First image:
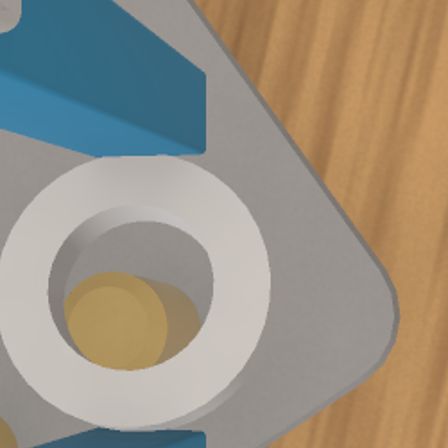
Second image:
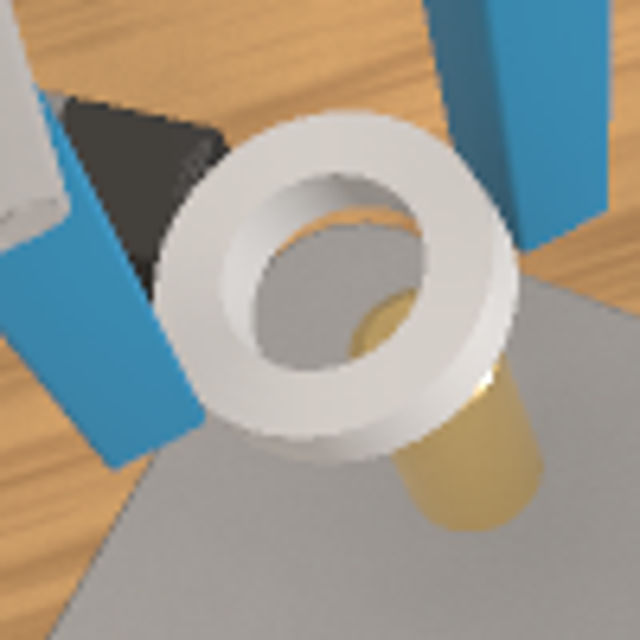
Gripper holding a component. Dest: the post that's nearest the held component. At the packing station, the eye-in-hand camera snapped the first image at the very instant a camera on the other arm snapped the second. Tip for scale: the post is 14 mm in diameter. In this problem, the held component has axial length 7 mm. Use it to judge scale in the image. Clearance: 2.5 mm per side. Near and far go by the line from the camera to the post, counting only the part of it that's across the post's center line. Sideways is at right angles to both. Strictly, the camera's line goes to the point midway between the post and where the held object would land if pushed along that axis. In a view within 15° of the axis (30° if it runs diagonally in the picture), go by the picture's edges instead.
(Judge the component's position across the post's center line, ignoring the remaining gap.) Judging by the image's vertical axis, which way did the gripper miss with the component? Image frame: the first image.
Up
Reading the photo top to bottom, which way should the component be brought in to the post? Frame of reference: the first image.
Toward the bottom
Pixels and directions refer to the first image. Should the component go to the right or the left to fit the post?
It should go to the left.
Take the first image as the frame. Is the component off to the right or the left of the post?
It's off to the right.
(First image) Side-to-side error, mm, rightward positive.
5.0 mm
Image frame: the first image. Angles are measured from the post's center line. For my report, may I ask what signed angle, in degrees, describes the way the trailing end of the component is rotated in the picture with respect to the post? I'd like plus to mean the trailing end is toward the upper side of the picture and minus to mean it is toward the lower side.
+10°
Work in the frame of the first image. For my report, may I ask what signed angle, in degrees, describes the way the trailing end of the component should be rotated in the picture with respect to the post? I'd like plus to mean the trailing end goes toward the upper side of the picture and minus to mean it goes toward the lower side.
-10°
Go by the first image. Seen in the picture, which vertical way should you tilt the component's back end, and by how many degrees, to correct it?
Down, 10°
